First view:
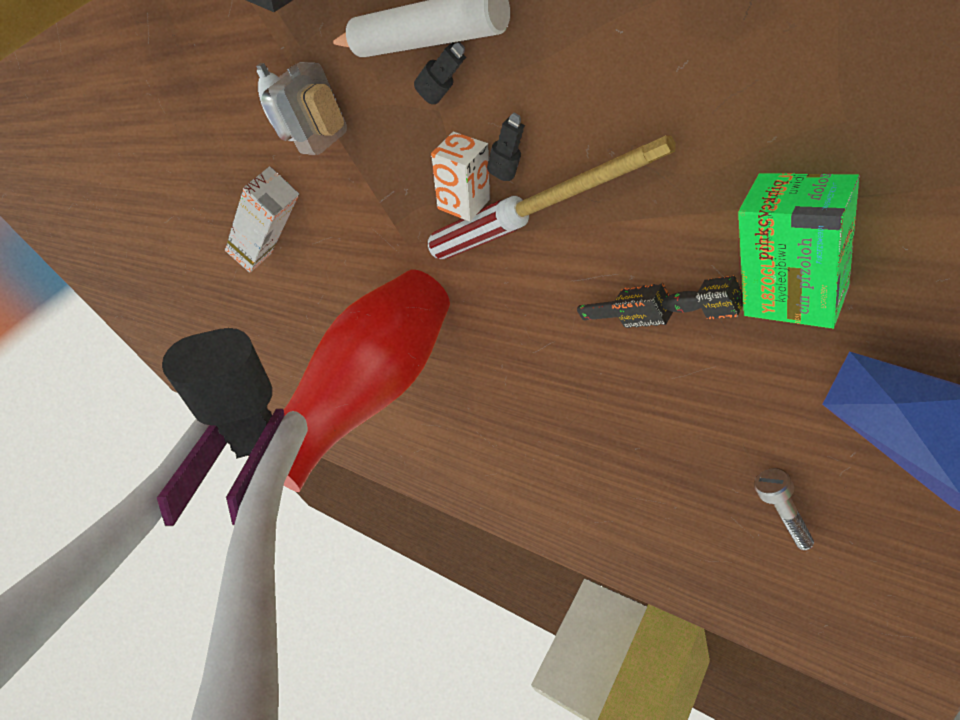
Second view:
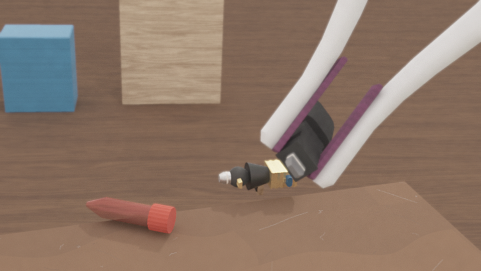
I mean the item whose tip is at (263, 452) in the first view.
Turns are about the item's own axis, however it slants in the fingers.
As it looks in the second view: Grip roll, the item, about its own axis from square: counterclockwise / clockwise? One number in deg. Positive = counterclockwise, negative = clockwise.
-17.0

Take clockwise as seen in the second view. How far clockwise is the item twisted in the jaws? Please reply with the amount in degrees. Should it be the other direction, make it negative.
17.0

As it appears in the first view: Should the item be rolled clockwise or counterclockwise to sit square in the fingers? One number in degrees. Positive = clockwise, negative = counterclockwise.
17.0
